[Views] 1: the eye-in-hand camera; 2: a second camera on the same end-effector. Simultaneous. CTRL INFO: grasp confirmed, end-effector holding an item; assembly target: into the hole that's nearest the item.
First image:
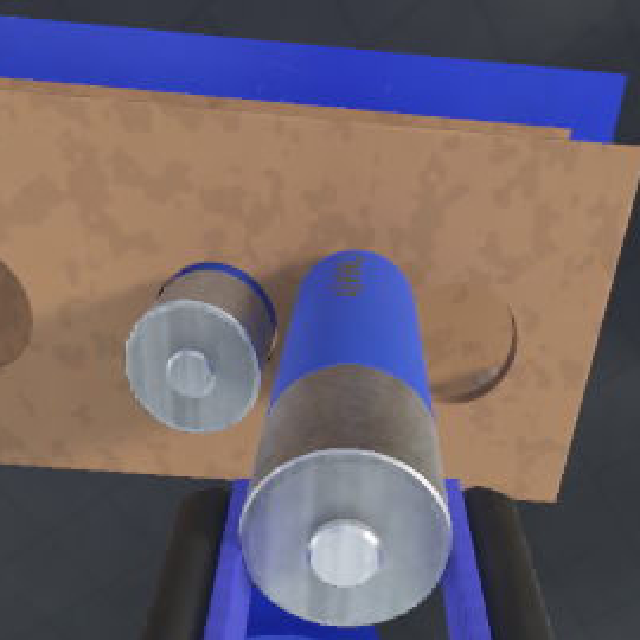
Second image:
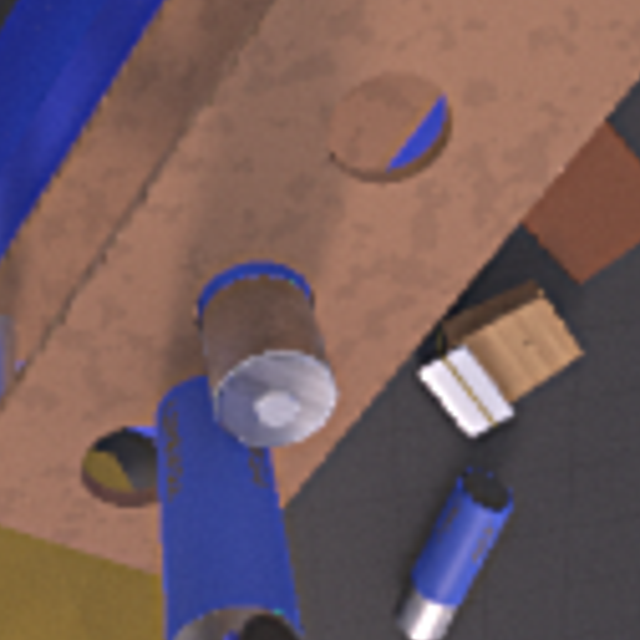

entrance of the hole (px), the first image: (456, 346)
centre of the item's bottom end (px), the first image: (355, 311)
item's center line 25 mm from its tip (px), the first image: (351, 395)
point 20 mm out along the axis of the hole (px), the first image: (479, 405)
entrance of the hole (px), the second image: (136, 467)
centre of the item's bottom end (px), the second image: (209, 415)
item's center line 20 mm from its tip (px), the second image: (222, 535)
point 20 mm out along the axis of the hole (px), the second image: (146, 595)
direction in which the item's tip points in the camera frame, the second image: [-0.09, -0.42, 0.90]
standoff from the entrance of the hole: 1.0 mm
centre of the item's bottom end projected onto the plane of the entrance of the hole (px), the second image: (208, 410)
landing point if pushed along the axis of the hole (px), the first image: (355, 309)

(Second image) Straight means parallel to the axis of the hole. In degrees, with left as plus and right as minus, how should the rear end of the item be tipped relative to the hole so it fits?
-1.8°

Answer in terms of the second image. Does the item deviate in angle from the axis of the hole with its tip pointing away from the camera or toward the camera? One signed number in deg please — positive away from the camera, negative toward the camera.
2.6

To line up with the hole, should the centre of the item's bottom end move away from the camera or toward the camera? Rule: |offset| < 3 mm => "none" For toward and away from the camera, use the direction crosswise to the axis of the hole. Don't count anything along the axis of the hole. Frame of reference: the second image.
away

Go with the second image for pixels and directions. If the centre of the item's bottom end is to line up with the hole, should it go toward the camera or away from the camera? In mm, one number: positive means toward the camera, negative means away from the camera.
-8.5

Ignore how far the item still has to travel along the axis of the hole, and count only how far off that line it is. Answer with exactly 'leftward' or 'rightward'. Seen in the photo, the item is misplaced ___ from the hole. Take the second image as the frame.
rightward

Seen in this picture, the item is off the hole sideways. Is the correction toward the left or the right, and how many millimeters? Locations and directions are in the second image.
Toward the left, 10.3 mm
